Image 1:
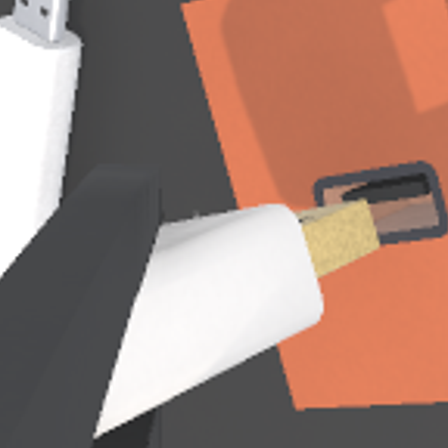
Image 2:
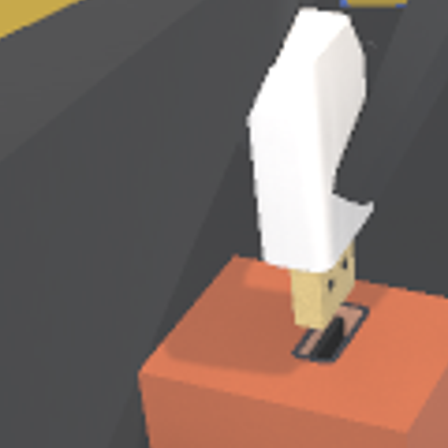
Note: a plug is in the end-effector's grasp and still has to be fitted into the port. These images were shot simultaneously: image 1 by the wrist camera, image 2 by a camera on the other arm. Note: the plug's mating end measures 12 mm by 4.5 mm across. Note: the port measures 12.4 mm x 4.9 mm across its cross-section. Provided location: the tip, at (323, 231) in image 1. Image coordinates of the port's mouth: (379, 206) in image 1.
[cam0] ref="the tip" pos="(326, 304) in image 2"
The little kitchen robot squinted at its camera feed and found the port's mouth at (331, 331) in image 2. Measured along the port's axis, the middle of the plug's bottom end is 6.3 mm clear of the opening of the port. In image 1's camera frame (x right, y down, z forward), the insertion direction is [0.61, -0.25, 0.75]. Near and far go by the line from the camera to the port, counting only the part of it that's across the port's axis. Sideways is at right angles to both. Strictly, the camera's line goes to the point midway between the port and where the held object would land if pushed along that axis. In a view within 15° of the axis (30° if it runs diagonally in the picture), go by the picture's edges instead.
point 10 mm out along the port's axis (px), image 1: (310, 238)
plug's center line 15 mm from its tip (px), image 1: (209, 283)
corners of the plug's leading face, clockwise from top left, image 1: (267, 216), (367, 197), (382, 247), (281, 263)
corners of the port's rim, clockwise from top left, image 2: (334, 304), (364, 310), (329, 360), (298, 353)
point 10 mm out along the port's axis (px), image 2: (327, 275)
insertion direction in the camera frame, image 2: [0.02, 0.85, 0.53]
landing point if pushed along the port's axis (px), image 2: (329, 338)
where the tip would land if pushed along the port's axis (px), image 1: (366, 212)
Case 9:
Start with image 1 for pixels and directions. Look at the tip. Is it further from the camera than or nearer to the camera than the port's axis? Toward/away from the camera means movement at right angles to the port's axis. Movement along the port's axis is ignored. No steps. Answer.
further
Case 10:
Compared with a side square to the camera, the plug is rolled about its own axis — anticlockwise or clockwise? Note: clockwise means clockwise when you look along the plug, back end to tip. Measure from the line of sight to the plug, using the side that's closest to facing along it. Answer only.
clockwise
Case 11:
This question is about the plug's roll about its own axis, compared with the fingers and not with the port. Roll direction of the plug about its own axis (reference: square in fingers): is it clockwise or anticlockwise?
anticlockwise
